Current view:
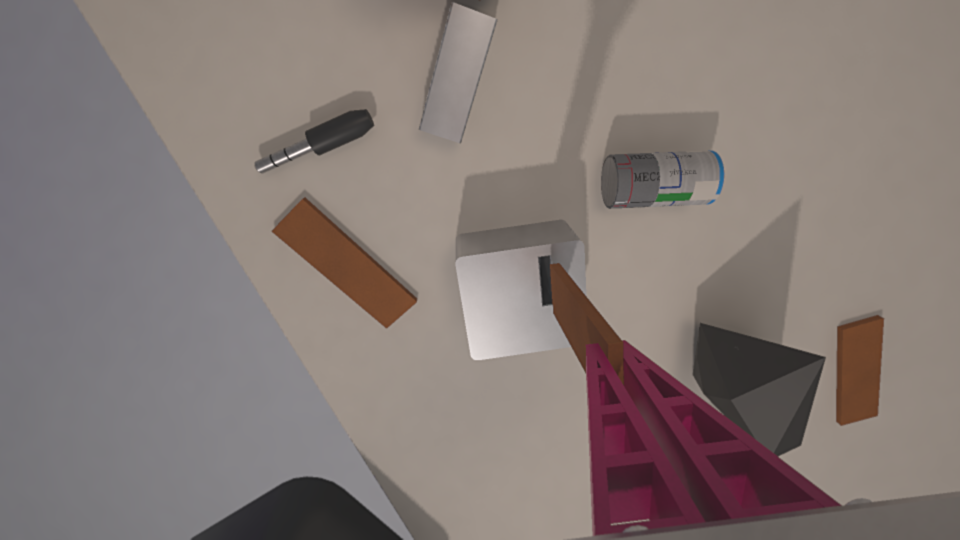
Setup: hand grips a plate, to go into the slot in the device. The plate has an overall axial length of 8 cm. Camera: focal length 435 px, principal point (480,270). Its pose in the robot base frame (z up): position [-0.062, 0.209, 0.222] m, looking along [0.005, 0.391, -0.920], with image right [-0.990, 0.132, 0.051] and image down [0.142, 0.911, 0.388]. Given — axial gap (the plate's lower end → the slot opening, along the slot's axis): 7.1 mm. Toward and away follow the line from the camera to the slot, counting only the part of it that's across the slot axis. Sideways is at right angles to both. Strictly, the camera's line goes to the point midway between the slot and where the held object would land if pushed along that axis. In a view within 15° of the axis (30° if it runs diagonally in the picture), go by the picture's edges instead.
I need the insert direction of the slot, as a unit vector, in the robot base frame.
[0.00, 0.00, -1.00]

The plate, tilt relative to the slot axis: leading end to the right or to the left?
left

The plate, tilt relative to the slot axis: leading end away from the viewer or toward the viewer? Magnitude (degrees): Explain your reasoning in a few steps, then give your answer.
Leading end at (556,288)
50 mm back along its center line: (587,336)
If it were straight, that would be at (585,348)
The difference has a component of 10.4 px toward the viewer
At about 2.35 px/mm, that's 10.4 / 2.35 = 4.4 mm
Its tail end leans asin(4.4 / 50) = 5° that way, so its leading end points away from the viewer
Answer: away, 5 degrees

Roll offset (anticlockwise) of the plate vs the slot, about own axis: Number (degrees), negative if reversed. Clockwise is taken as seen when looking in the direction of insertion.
-1

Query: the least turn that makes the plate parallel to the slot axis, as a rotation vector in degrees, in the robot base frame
[-6, 1, 0]

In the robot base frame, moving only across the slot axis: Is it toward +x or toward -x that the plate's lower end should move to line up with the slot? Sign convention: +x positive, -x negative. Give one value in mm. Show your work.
Move to the right ≈ -2.6 mm, along [-0.95, -0.33, 0.00]
Move away from the viewer ≈ -2.0 mm, along [-0.33, 0.95, 0.00]
x: -2.6 × -0.95 + -2.0 × -0.33 = 3.1 mm
Answer: 3.1

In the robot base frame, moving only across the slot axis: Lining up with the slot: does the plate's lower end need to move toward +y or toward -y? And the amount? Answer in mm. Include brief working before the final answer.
Move to the right ≈ -2.6 mm, along [-0.95, -0.33, 0.00]
Move away from the viewer ≈ -2.0 mm, along [-0.33, 0.95, 0.00]
y: -2.6 × -0.33 + -2.0 × 0.95 = -1.0 mm
Answer: -y, 1.0 mm

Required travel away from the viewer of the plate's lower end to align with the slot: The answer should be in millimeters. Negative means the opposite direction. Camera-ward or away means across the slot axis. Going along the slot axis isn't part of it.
-2.0

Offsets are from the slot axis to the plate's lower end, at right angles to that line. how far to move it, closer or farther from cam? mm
closer, 2.0 mm

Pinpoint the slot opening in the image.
(546,281)

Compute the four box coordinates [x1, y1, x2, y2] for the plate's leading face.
[549, 262, 562, 313]

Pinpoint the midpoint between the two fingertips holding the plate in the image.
(605,359)

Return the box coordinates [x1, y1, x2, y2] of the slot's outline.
[538, 255, 553, 305]

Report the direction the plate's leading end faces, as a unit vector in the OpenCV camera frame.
[-0.05, -0.29, 0.95]

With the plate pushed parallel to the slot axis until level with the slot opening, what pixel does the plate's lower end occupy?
(553,282)
